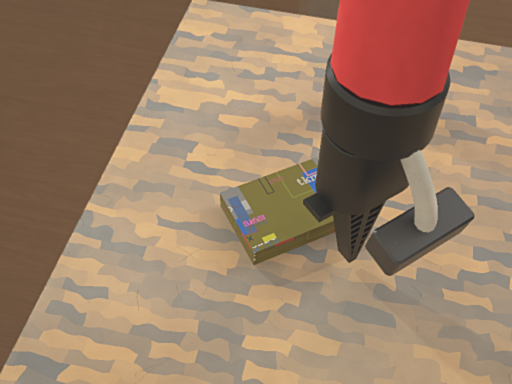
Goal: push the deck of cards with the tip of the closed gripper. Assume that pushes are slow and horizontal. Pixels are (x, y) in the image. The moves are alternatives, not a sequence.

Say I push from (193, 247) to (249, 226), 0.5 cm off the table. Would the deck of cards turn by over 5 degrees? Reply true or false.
false

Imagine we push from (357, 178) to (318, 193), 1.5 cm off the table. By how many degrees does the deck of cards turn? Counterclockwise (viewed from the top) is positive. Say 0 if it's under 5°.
0

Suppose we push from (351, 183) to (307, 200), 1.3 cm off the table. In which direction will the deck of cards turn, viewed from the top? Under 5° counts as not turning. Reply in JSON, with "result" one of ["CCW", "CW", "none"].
{"result": "none"}
